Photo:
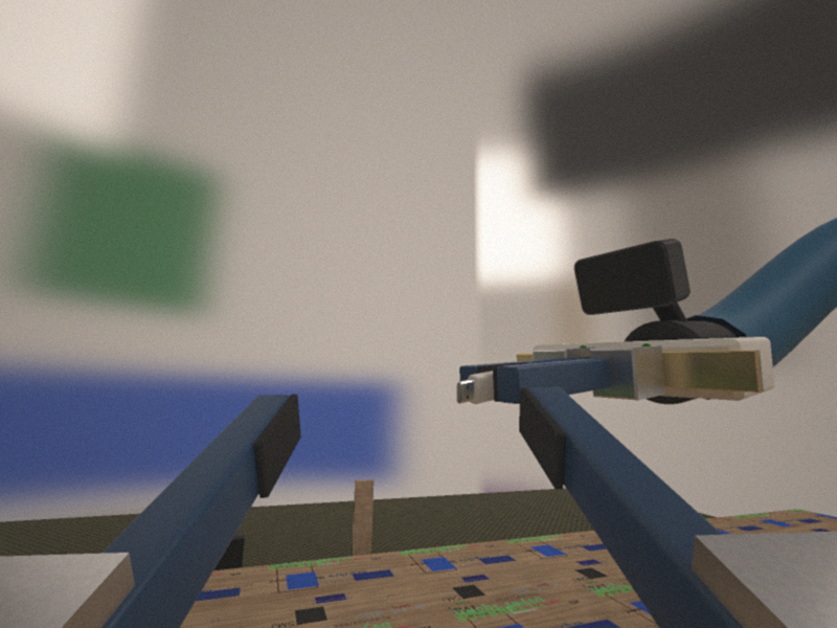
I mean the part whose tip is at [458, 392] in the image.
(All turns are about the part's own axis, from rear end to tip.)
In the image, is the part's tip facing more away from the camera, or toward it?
Toward
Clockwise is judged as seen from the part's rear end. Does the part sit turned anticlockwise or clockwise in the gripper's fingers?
Anticlockwise
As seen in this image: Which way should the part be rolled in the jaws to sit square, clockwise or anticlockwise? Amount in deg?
8.5 deg anticlockwise
